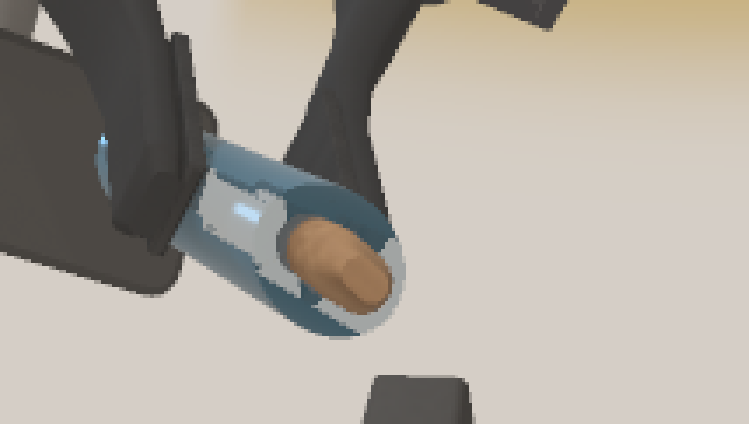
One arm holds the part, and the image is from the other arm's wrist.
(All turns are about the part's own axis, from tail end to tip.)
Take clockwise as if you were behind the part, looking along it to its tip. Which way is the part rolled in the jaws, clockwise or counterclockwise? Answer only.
counterclockwise

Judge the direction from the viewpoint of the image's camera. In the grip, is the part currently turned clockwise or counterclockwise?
clockwise

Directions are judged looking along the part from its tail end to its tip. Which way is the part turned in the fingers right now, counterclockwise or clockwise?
counterclockwise
